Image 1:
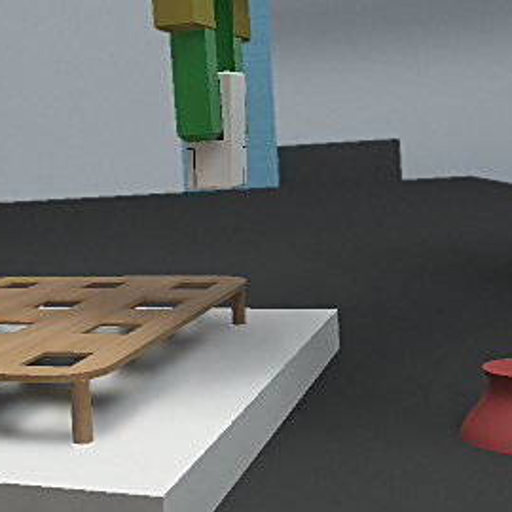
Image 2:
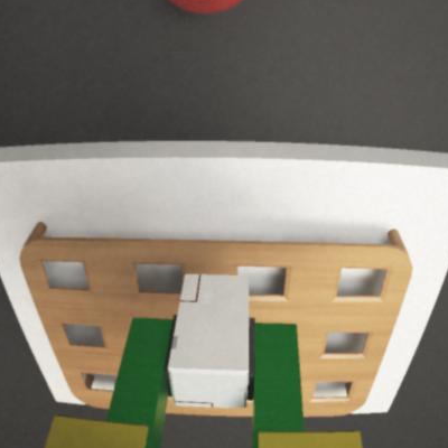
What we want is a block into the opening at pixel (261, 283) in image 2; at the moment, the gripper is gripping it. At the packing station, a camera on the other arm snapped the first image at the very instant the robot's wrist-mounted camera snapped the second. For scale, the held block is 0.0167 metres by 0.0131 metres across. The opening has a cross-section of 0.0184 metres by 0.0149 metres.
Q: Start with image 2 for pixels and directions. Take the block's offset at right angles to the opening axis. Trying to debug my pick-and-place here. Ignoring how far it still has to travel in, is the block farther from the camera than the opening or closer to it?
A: Closer
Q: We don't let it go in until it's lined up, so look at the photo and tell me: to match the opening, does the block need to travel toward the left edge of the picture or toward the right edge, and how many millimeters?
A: Toward the right edge, 14.0 mm
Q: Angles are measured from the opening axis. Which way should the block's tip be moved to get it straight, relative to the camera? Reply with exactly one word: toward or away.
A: toward
